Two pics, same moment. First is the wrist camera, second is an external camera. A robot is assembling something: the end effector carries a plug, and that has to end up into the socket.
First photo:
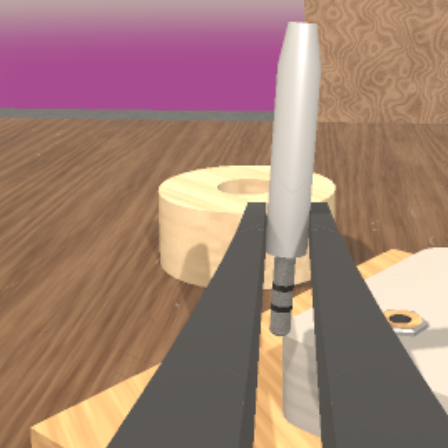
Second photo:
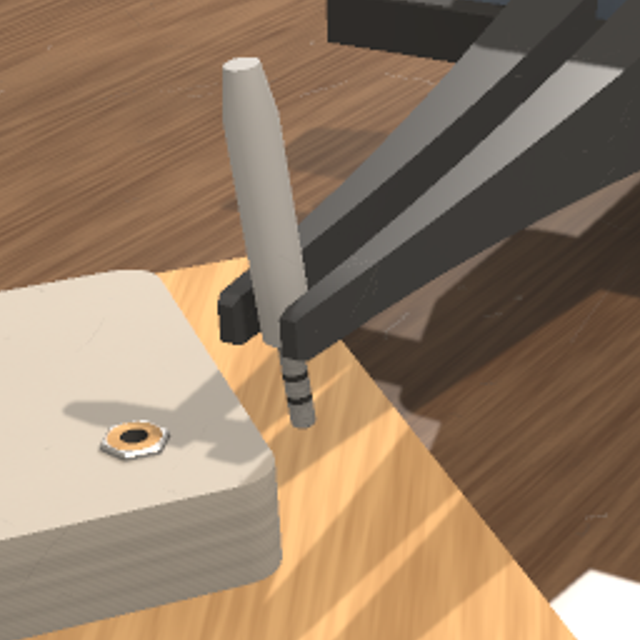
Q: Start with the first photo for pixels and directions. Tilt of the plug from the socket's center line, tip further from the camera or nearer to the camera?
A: Nearer
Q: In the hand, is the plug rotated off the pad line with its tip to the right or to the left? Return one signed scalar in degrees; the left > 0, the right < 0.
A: 4
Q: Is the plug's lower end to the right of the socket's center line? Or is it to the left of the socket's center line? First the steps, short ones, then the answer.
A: Tip at (279, 333), socket at (400, 319)
Gap along the axis ≈ 2.2 mm
Pushed straight in, it lands at (279, 345)
Its miss has a component of 120.1 px to the left
Scale that way ≈ 5.81 px/mm
Offset = 120.1 / 5.81 = 20.7 mm
=> Left
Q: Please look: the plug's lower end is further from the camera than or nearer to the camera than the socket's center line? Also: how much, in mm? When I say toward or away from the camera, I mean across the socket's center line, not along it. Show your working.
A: The first photo: tip at (279, 333), socket at (400, 319)
The second photo: tip at (304, 424), socket at (134, 436)
Let g be the gap along the axis, d the offset away from the first photo's camera, and s the offset to the right in the first photo
s ≈ -20.7 mm
In the first photo it looks -3.4 mm out along the axis: 0.91 g + 0.41 d + 0.03 s = -3.4
In the second photo it looks -1.1 mm out along the axis: 0.86 g - 0.36 d + 0.35 s = -1.1
Solving: g = 2.2 mm, d = -11.7 mm
=> Nearer, 11.7 mm
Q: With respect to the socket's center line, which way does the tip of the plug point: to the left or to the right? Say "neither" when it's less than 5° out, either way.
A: neither
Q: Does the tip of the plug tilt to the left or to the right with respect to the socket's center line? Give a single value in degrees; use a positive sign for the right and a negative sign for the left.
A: -4
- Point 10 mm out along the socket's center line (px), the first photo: (401, 265)
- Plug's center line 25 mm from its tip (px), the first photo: (290, 185)
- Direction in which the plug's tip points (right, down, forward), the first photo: [-0.07, 0.99, 0.12]
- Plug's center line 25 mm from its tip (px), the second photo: (275, 260)
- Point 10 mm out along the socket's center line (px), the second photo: (126, 373)
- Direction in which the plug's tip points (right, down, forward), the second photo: [0.12, 0.82, 0.56]
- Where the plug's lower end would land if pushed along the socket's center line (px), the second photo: (304, 438)
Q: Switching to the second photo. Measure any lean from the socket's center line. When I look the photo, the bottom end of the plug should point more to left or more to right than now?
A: left
